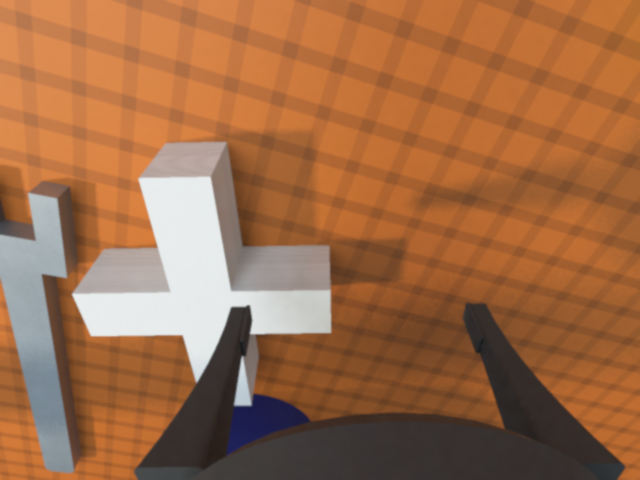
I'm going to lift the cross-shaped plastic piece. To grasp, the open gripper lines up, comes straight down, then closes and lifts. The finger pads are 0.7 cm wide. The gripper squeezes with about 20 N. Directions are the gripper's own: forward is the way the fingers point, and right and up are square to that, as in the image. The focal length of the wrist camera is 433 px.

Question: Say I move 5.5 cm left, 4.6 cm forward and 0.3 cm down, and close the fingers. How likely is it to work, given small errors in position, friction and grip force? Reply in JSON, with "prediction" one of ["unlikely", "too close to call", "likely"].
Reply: {"prediction": "likely"}
